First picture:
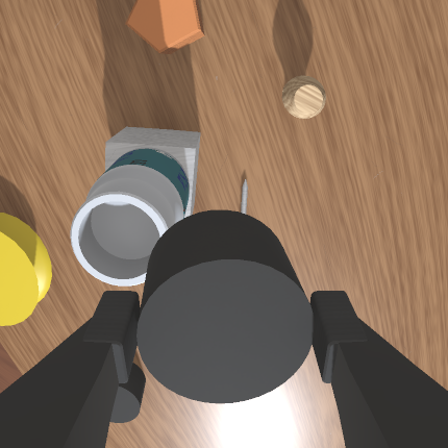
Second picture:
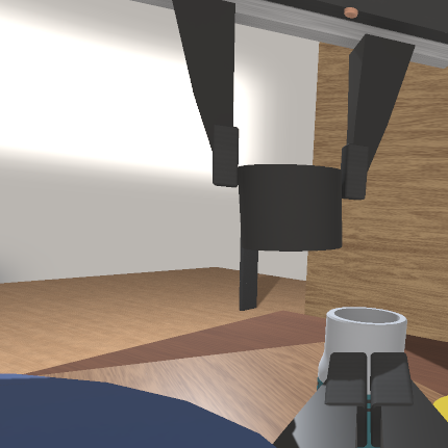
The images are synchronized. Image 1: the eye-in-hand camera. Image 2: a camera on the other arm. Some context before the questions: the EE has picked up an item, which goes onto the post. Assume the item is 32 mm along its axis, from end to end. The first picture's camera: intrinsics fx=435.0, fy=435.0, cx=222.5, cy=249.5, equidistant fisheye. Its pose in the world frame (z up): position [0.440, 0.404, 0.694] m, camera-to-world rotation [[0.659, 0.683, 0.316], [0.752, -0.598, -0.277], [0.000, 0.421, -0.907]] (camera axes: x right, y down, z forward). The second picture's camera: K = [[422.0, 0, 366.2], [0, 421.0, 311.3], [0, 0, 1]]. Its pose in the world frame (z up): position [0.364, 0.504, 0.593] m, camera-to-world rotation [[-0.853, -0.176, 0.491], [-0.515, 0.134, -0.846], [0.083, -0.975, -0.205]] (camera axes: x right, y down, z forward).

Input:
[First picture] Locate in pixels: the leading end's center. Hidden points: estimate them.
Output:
(218, 276)
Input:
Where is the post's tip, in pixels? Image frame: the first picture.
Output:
(118, 241)
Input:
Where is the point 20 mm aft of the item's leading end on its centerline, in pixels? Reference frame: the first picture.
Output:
(223, 313)
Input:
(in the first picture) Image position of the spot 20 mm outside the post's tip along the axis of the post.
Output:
(105, 266)
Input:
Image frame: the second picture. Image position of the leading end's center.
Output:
(292, 247)
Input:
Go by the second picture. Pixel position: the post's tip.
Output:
(367, 315)
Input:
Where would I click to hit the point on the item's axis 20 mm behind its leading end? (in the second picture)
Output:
(291, 199)
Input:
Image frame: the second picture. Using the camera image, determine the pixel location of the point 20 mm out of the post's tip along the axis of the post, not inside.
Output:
(370, 273)
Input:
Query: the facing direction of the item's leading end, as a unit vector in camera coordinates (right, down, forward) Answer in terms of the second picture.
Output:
[-0.01, 0.97, 0.23]
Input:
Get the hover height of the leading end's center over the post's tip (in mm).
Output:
30.1
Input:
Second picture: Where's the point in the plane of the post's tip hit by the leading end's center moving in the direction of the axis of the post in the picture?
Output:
(289, 315)
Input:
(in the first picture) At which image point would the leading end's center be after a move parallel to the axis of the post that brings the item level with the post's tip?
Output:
(218, 236)
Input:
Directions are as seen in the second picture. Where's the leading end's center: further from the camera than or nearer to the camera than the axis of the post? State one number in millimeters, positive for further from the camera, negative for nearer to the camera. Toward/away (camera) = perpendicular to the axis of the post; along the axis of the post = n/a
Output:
-10.6
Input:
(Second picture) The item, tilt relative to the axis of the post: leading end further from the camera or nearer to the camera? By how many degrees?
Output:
1.1° further
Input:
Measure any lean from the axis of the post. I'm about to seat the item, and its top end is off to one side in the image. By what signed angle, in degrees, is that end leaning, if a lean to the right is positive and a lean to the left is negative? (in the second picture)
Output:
-4.2°
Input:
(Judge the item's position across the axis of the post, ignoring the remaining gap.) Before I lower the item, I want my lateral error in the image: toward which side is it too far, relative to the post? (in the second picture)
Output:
The left.
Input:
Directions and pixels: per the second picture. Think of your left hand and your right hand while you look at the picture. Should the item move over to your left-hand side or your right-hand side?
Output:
It should move over to the right-hand side.
